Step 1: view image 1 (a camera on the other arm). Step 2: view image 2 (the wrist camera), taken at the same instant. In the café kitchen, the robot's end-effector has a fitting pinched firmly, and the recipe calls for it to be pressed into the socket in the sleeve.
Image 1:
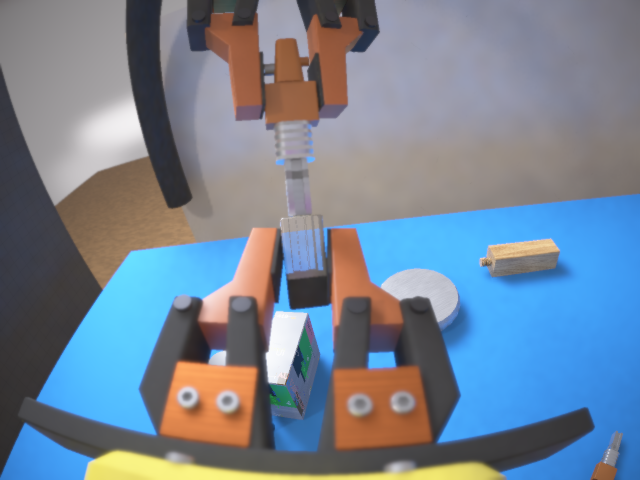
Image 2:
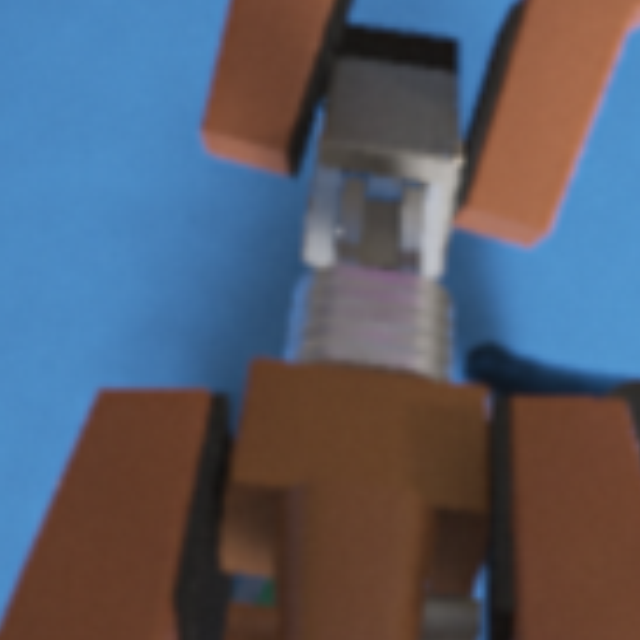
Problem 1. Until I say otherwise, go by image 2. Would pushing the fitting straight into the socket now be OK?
Yes. It's lined up and straight, so guide it straight in.
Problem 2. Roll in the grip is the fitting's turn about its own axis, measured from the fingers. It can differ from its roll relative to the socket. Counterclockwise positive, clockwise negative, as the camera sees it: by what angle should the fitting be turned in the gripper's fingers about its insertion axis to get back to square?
7°
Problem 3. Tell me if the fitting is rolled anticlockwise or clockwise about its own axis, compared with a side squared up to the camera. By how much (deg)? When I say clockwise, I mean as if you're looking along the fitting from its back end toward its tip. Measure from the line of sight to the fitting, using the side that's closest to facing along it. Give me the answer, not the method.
Clockwise, 4°
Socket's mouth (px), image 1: (300, 216)
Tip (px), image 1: (300, 215)
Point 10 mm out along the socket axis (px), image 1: (297, 184)
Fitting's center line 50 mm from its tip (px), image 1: (287, 68)
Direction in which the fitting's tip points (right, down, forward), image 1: [0.09, 0.99, 0.05]
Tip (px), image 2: (379, 215)
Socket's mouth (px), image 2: (380, 213)
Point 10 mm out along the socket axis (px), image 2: (375, 273)
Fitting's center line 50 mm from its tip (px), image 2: (348, 617)
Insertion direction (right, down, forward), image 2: [-0.01, -0.62, 0.78]
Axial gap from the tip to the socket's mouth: 0 mm
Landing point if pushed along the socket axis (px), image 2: (379, 213)
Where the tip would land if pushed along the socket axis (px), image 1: (300, 216)
